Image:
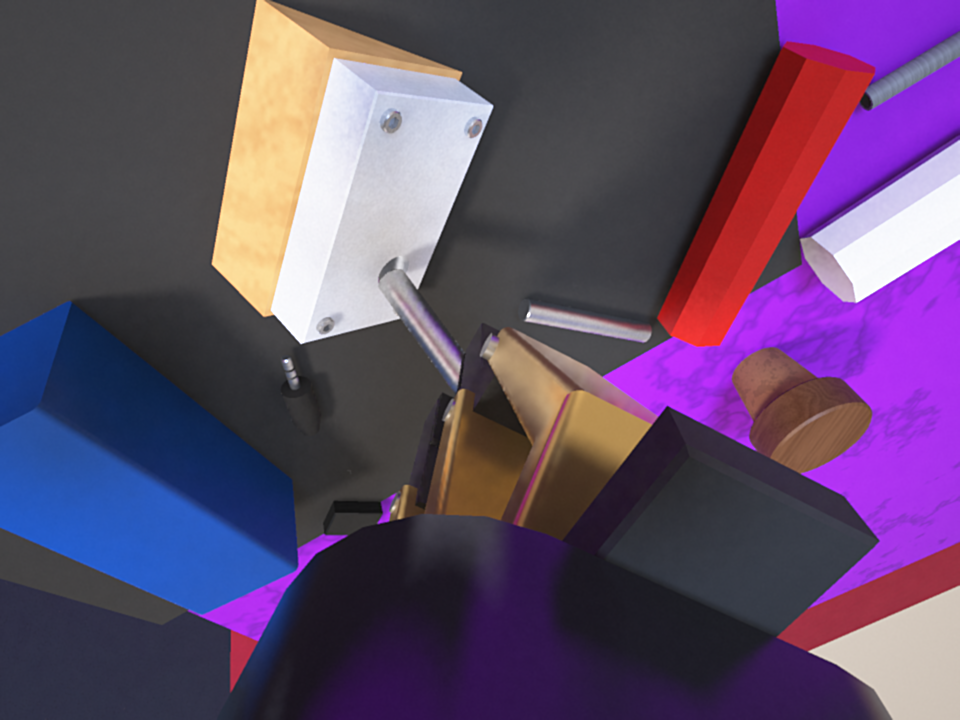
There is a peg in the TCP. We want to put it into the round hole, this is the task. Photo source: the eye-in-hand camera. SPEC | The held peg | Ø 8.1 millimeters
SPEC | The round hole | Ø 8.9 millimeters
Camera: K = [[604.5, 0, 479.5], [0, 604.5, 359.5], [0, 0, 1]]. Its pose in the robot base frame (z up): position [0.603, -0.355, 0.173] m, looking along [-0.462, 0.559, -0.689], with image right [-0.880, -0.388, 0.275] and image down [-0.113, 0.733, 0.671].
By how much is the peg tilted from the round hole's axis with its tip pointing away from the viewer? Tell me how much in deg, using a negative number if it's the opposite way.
-5
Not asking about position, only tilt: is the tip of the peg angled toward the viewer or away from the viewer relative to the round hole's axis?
Toward
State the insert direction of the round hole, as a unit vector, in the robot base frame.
[0.50, 0.00, -0.87]
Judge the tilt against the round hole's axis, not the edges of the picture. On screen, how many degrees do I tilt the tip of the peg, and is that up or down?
9°, down
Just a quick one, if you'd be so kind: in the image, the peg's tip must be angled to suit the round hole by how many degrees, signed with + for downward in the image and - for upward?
+9°
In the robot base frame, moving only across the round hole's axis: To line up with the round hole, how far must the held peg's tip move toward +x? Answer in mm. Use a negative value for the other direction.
-3.7
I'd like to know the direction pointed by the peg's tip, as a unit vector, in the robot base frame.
[0.46, -0.18, -0.87]
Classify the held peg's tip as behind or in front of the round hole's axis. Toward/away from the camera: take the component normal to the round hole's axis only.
In front
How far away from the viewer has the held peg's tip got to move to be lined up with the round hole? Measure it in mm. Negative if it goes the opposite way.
3.8
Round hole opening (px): [393, 272]
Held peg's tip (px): [390, 278]
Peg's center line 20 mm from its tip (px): [432, 335]
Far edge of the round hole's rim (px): [400, 278]
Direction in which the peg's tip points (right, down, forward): [-0.58, -0.77, 0.29]
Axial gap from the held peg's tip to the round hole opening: 3.2 mm
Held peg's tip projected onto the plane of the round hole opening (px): [383, 271]
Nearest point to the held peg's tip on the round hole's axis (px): [401, 279]
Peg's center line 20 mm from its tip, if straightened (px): [439, 325]
